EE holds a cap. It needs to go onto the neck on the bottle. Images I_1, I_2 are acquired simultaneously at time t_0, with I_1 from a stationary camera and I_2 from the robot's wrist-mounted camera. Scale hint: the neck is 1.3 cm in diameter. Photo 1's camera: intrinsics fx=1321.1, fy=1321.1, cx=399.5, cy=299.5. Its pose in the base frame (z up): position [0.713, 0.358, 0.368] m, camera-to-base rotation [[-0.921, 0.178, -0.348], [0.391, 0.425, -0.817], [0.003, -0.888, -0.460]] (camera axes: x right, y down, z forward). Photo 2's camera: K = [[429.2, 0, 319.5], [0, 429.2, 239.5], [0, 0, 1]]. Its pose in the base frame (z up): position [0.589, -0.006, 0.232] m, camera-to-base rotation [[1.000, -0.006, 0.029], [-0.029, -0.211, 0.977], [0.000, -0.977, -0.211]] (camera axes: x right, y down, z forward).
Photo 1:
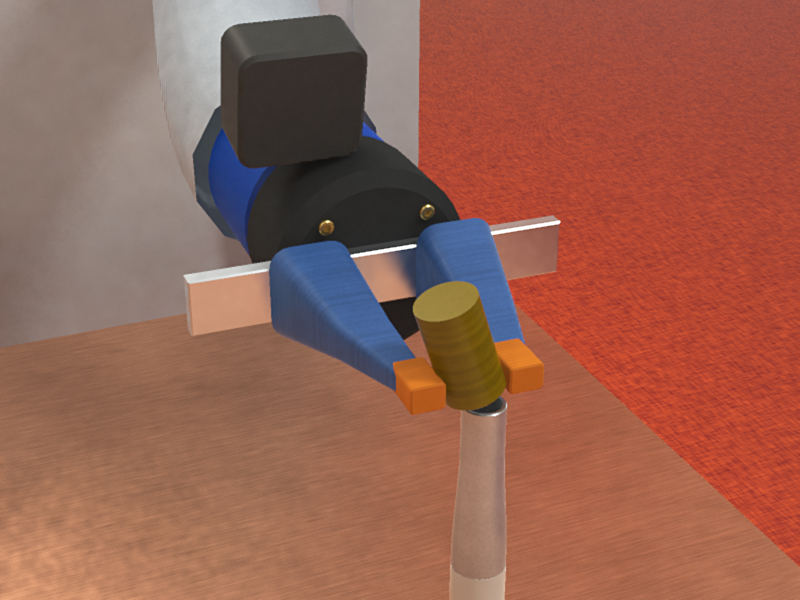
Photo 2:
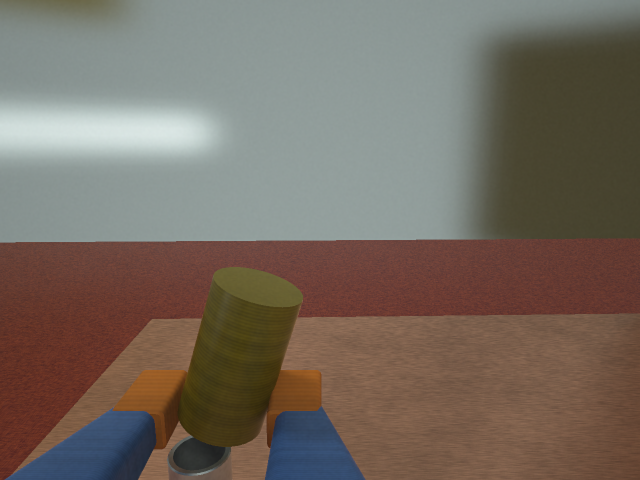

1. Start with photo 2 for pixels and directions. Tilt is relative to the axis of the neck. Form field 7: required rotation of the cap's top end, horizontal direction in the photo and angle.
Left, 16°

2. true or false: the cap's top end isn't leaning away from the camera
true

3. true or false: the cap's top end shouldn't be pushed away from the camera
false

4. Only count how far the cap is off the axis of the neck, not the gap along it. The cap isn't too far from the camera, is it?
Yes, it is.

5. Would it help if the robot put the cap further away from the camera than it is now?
No
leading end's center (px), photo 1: (474, 390)
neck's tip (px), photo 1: (484, 403)
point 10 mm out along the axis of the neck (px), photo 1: (485, 373)
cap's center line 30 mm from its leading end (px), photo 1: (446, 303)
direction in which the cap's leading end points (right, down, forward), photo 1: [0.28, 0.81, 0.52]
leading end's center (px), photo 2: (220, 416)
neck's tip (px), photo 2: (199, 451)
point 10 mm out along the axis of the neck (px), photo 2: (196, 409)
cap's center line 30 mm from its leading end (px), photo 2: (258, 289)
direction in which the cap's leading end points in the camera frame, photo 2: [-0.30, 0.93, 0.22]
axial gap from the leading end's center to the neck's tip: 0.67 cm
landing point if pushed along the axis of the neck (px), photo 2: (222, 444)
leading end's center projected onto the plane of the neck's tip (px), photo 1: (473, 410)

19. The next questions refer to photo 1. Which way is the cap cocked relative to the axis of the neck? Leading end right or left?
right

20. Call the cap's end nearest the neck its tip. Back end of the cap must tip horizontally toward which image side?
Right

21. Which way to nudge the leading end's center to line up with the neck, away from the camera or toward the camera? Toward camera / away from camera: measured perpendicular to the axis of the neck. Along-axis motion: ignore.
away

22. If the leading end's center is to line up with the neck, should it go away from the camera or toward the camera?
away
